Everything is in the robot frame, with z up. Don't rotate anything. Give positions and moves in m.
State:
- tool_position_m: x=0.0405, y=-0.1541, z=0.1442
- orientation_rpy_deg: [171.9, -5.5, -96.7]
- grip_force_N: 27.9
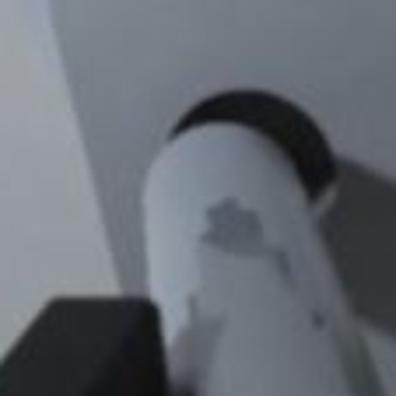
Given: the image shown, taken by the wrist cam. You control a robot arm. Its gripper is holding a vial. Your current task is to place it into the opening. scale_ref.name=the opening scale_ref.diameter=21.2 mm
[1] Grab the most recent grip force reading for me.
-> 27.9 N
